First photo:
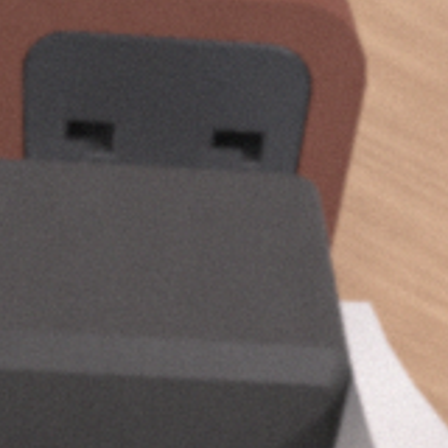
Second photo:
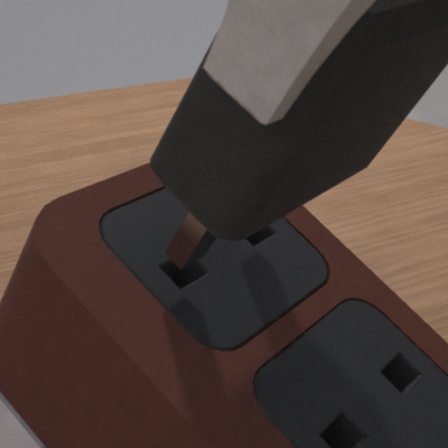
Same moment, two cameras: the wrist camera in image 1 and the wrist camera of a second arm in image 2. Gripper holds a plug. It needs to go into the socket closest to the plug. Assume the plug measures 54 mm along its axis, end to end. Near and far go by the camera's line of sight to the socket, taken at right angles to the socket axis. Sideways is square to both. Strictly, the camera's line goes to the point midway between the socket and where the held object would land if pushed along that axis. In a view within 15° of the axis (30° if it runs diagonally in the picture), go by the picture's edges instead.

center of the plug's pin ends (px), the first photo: x=141, y=155
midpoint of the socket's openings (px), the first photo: x=162, y=143
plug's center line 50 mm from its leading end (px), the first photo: x=129, y=394
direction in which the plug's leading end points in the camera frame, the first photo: [0.02, -0.65, 0.76]
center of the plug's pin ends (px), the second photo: x=221, y=235
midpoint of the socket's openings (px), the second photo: x=222, y=248
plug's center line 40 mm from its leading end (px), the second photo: x=343, y=52
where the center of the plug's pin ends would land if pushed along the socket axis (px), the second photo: x=210, y=251
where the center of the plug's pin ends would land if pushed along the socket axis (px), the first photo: x=142, y=138
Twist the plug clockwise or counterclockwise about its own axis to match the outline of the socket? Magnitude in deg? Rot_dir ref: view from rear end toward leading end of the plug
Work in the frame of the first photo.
clockwise, 0.5°
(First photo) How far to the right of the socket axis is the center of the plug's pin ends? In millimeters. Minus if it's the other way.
-3.0
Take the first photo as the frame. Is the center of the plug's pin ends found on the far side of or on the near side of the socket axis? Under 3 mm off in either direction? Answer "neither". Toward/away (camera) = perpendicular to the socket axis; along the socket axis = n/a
neither
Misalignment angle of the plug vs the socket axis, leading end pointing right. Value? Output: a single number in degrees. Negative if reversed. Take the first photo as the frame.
0.0
